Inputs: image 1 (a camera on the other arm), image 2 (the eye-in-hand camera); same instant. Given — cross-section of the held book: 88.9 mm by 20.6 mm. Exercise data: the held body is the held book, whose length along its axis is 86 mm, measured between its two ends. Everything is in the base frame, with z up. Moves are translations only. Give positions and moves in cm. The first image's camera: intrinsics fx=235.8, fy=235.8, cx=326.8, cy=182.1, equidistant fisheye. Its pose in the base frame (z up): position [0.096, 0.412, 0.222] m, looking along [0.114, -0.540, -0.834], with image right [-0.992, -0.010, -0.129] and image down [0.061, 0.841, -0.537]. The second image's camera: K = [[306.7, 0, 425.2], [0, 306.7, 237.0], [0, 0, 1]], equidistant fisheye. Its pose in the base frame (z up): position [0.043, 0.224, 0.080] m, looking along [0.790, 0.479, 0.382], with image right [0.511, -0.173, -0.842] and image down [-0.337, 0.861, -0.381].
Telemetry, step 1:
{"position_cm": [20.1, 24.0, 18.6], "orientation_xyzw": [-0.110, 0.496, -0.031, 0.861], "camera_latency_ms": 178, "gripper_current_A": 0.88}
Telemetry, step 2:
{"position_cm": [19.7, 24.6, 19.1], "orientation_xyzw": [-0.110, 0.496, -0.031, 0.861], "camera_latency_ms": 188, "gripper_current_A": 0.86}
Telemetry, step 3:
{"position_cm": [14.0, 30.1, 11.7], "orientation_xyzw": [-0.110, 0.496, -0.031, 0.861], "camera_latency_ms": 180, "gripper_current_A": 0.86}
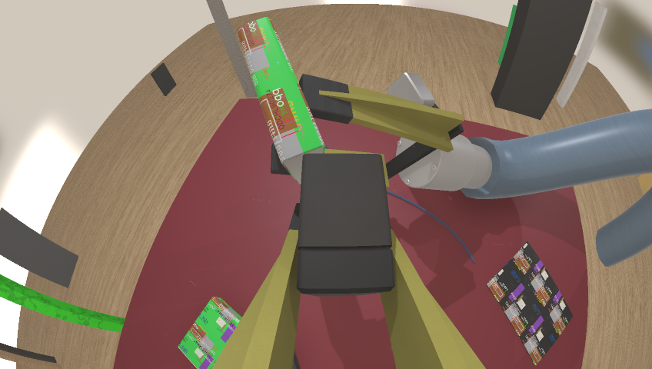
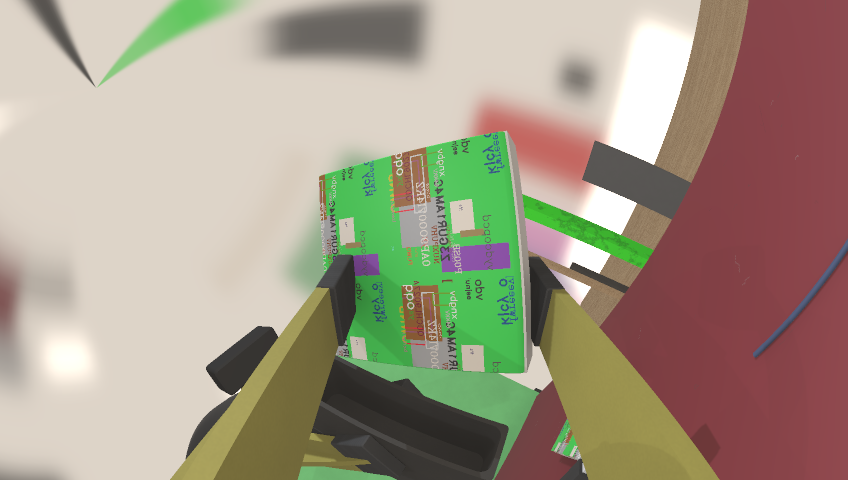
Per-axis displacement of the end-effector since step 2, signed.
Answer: [-5.7, 5.5, -7.4]
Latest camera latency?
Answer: 180 ms
